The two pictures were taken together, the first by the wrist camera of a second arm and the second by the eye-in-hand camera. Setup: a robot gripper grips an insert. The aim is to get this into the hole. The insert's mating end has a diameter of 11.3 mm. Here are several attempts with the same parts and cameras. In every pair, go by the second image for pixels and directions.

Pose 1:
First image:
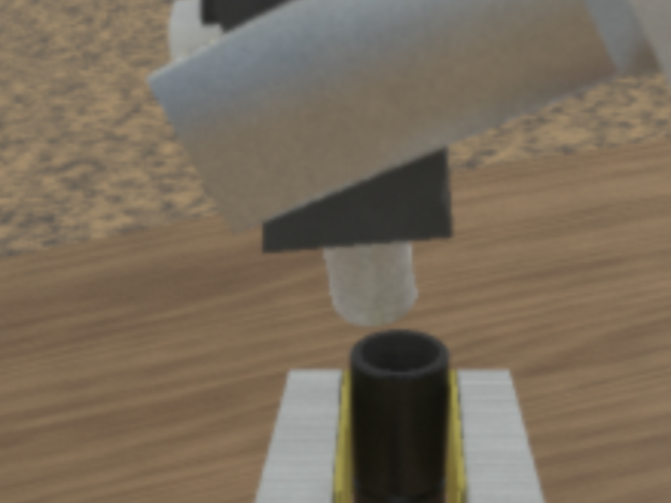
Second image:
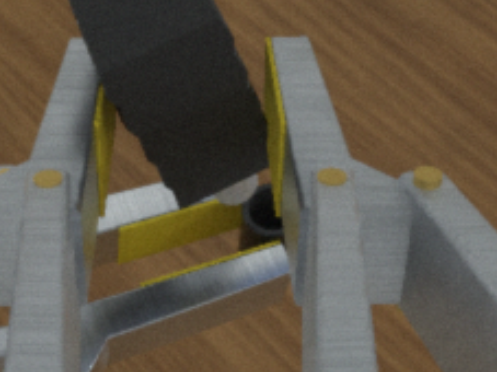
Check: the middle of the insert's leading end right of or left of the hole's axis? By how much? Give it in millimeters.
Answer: 9.6 mm left
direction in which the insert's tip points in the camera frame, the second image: [0.31, 0.53, 0.79]

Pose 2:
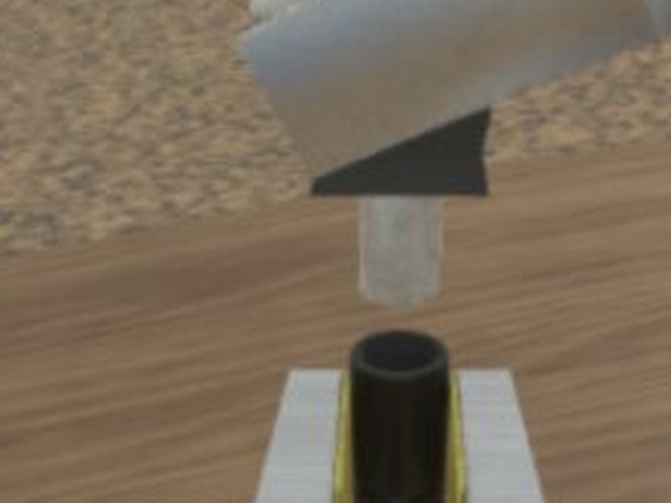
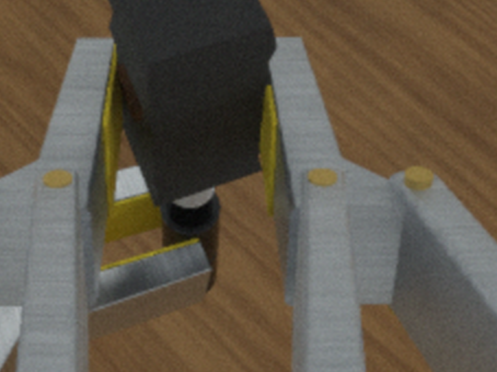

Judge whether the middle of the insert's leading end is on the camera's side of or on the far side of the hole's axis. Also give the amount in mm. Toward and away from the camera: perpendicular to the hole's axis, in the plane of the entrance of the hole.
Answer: 0.0 mm

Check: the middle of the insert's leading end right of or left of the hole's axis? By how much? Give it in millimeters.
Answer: 0.0 mm

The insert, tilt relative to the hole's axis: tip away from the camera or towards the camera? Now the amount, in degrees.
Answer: 0 deg
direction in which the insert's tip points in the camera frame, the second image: [0.04, 0.55, 0.83]

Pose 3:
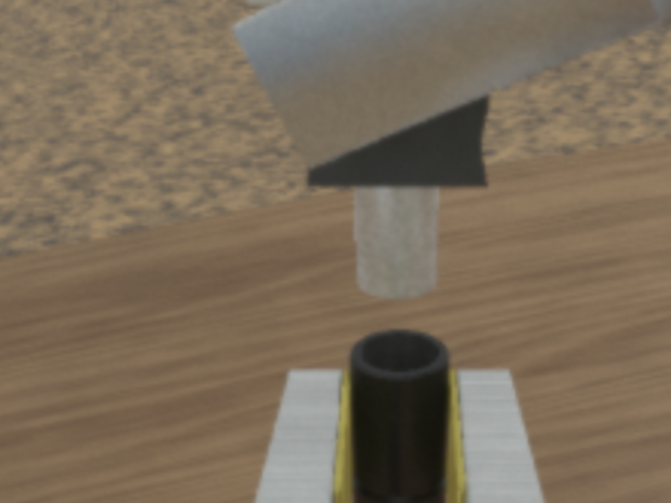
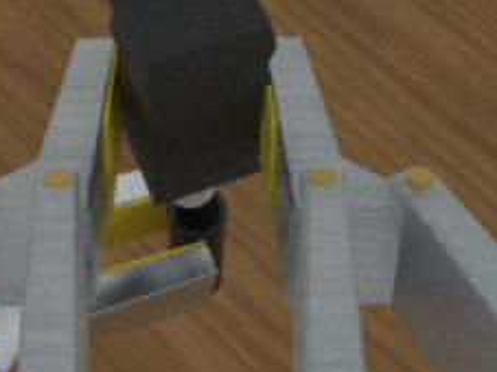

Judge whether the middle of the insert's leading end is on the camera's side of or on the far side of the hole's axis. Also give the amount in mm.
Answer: 0.2 mm to the camera's side

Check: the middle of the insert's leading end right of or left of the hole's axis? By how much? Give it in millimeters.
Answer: 1.6 mm left

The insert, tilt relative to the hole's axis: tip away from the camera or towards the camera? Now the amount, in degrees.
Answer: 0 deg
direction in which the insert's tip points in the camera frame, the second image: [0.04, 0.55, 0.83]

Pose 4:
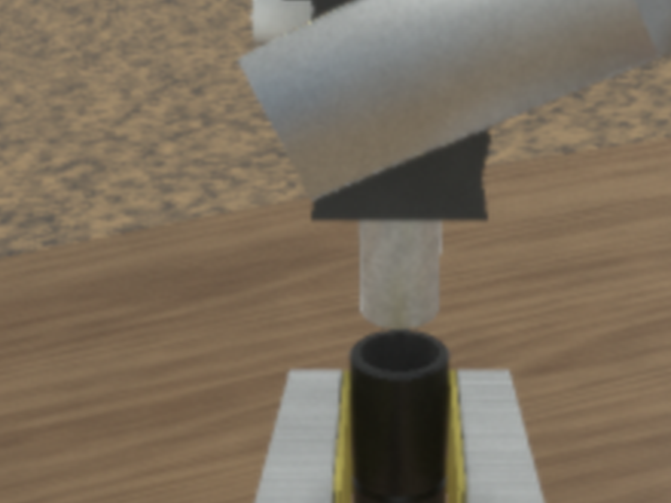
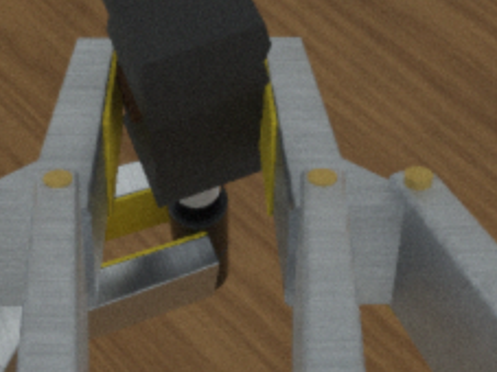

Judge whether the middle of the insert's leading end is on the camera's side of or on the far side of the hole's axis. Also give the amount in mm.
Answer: 0.0 mm

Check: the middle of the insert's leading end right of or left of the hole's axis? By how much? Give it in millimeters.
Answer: 0.0 mm

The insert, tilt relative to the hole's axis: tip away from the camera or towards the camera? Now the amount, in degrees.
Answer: 0 deg
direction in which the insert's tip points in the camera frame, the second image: [0.08, 0.55, 0.83]
